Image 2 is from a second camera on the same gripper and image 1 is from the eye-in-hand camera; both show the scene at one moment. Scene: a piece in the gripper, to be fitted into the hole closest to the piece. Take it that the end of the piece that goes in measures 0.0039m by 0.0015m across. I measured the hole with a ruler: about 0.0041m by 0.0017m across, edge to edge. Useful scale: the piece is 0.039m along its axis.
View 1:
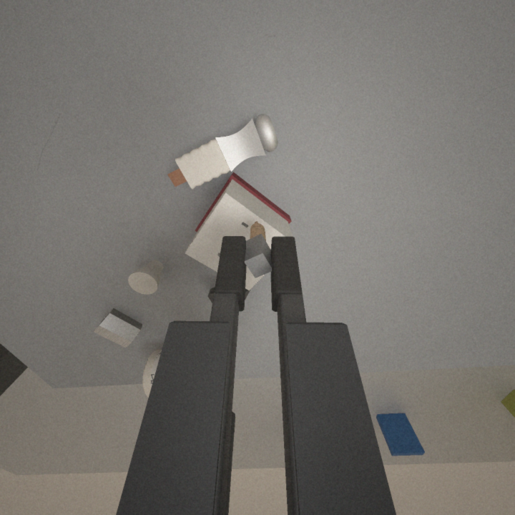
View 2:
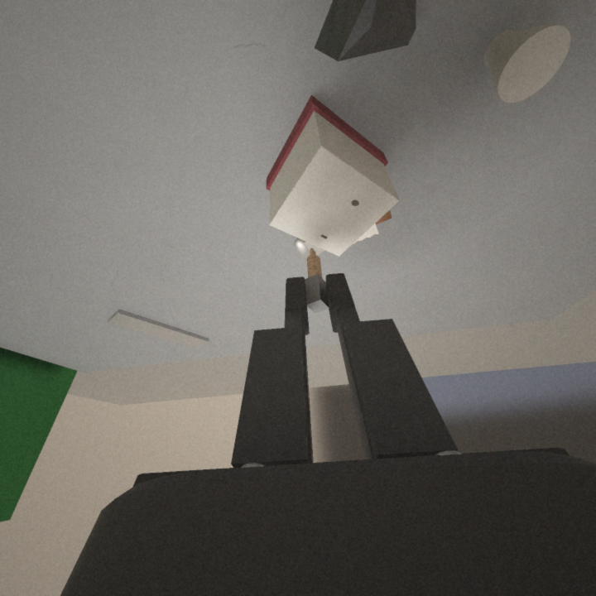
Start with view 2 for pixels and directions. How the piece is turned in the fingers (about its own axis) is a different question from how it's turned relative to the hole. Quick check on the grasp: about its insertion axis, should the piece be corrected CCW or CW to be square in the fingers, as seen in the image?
CW

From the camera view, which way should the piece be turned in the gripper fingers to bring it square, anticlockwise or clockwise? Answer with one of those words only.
clockwise

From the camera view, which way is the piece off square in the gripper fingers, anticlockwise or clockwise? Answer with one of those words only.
anticlockwise

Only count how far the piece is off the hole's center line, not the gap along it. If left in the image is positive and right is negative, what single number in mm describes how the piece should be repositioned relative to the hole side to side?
-7.5 mm

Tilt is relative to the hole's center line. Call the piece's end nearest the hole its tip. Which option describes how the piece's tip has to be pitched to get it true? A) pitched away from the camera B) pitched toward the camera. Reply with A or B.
B

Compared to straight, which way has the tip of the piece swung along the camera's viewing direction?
Away from the camera

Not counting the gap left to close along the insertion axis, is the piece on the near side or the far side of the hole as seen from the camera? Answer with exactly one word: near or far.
far
